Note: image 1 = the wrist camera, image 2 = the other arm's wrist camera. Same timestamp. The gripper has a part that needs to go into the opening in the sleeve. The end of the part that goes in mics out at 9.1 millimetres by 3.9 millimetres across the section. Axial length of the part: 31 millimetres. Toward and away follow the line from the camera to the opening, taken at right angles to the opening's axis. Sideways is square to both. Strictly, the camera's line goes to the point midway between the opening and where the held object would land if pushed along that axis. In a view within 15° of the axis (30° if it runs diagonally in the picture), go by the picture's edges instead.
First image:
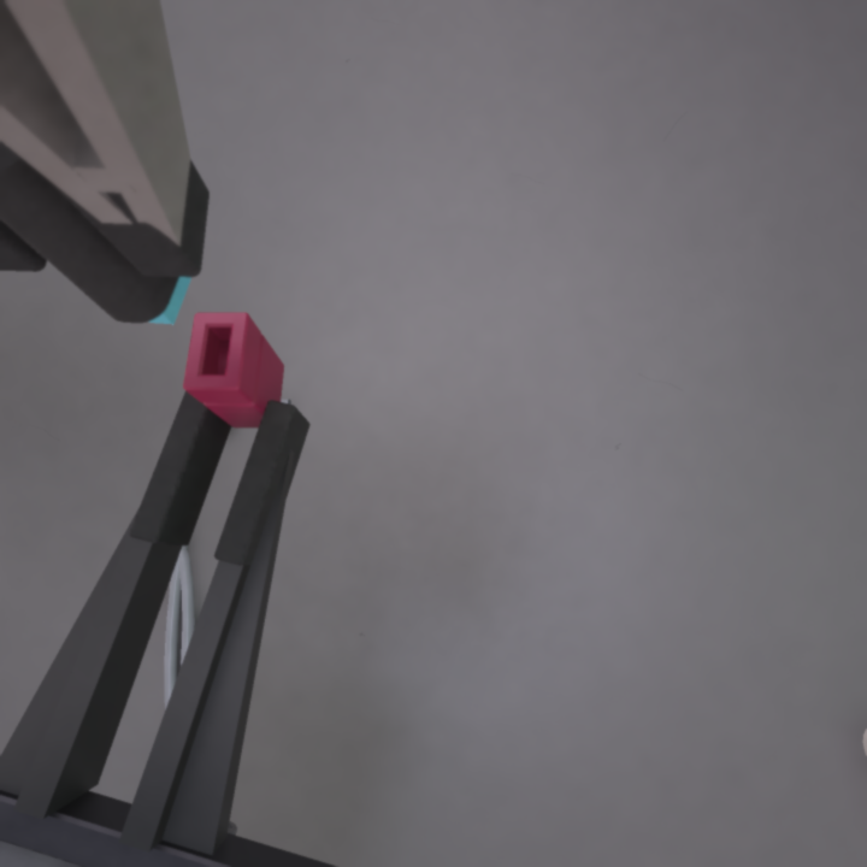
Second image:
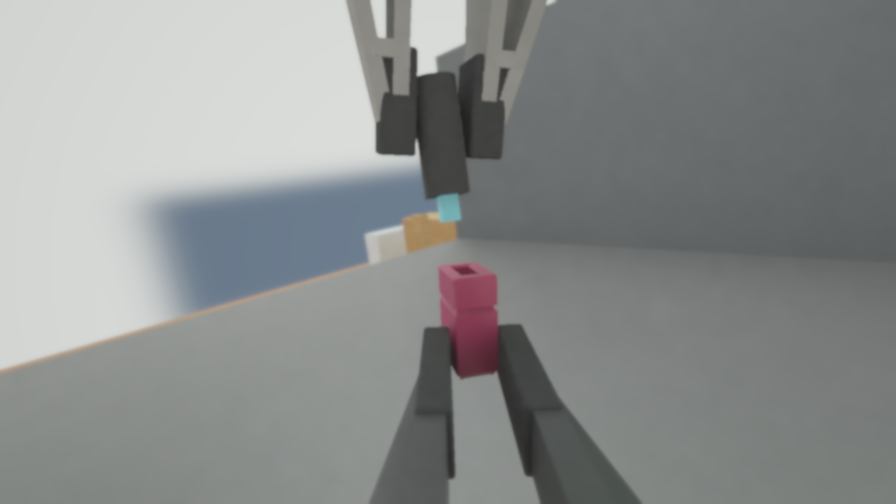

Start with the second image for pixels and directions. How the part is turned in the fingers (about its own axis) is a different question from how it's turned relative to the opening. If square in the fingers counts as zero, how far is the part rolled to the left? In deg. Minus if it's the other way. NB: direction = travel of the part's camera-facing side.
8
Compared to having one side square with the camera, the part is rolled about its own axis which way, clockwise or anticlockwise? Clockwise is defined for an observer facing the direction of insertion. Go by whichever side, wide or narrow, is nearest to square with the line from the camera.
anticlockwise
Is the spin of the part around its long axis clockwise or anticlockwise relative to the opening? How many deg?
7° clockwise
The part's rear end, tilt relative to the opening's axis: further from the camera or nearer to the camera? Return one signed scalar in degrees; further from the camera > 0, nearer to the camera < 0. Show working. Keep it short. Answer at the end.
If it were straight, the part would be seen about 84° from end-on
It's seen about 89° from end-on
Its rear end leans 89 - 84 = 5° further from the camera, so its tip points nearer to the camera
So: 5
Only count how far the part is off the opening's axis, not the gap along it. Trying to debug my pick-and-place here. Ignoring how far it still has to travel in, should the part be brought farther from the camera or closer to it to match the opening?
Closer
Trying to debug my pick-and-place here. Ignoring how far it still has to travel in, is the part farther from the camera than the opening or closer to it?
Farther
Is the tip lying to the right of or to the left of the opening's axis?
left
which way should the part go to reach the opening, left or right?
right
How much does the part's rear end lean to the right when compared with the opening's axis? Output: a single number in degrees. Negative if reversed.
-5
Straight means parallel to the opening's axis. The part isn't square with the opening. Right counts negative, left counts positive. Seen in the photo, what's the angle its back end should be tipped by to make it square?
-5°
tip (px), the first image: (172, 300)
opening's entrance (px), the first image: (215, 349)
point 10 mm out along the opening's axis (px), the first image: (189, 321)
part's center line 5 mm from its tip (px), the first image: (153, 279)
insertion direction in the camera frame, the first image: [0.01, 0.29, 0.96]
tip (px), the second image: (449, 220)
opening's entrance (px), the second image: (465, 269)
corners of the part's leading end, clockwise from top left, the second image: (440, 221), (455, 219), (460, 219), (444, 222)
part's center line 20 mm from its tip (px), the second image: (438, 133)
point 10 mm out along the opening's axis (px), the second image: (464, 226)
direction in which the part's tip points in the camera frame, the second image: [0.14, 0.98, 0.11]
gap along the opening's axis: 11.3 mm
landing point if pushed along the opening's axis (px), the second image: (451, 267)
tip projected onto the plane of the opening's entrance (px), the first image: (203, 334)
